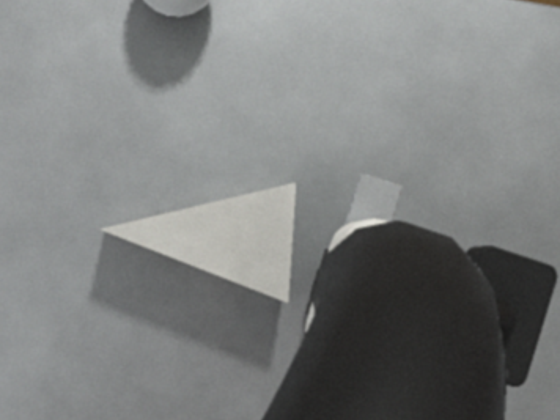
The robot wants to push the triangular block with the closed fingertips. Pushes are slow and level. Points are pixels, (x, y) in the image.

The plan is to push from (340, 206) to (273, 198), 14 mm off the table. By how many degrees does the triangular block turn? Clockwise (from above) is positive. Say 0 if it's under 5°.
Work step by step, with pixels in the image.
In the image, it goes mostly left.
The center of mass is at (226, 238).
The push's line passes above the center of mass.
Pushing left, above the center of mass, turns it counterclockwise.
Answer: -14
